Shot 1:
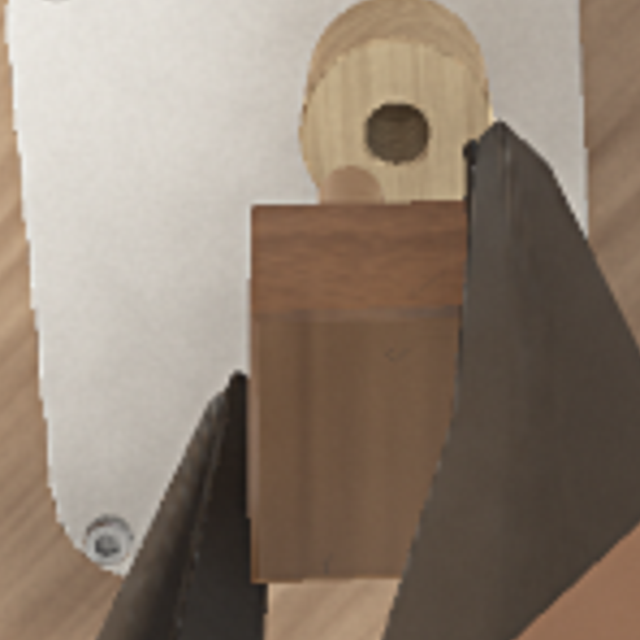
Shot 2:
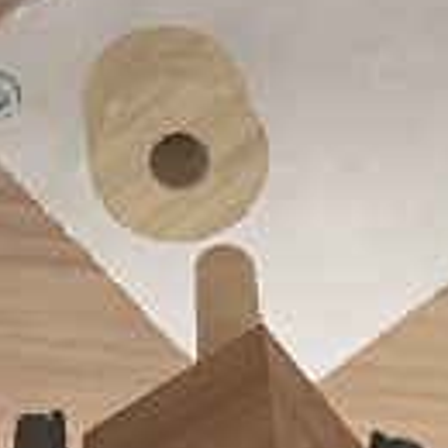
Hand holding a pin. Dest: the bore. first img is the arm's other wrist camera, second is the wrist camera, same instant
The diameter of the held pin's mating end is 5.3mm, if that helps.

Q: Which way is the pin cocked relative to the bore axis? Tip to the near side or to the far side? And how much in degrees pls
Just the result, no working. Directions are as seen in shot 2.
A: 2° to the far side
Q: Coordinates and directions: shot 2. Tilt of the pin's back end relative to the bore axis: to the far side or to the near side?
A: Near side
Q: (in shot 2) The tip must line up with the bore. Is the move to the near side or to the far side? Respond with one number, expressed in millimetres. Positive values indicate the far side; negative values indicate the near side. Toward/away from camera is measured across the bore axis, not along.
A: -4
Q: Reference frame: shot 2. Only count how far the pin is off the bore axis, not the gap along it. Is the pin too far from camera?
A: Yes
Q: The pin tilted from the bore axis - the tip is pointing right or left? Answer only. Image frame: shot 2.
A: Right
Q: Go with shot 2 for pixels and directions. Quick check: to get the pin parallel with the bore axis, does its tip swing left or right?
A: Left
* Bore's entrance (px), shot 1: (397, 134)
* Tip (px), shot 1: (350, 197)
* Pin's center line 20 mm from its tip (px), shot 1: (363, 281)
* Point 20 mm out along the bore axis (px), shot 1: (396, 220)
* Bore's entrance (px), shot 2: (179, 162)
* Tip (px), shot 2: (224, 270)
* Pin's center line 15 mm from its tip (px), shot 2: (231, 364)
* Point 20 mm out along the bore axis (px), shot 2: (206, 264)
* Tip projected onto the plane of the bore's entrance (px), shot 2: (201, 191)
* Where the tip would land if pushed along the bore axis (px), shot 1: (355, 133)
